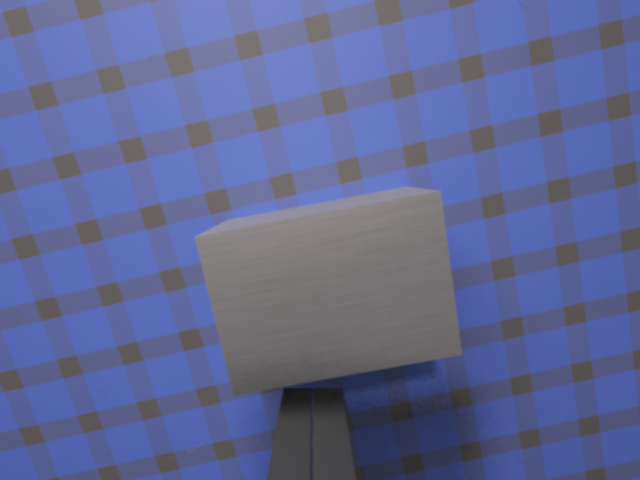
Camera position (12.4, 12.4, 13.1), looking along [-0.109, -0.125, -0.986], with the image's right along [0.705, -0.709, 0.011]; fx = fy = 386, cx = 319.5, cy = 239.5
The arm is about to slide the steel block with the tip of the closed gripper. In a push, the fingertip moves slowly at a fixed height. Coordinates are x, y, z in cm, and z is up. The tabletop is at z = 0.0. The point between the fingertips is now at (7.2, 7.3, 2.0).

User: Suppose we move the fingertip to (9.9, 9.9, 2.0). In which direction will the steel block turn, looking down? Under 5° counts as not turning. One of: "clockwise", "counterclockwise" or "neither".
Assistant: clockwise

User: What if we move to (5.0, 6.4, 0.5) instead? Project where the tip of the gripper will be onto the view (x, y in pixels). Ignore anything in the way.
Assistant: (289, 441)

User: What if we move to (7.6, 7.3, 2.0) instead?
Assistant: (322, 403)

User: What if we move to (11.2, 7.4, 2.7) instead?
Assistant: (409, 332)

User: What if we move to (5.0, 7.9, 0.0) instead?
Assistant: (261, 407)

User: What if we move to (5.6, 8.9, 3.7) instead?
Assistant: (229, 447)
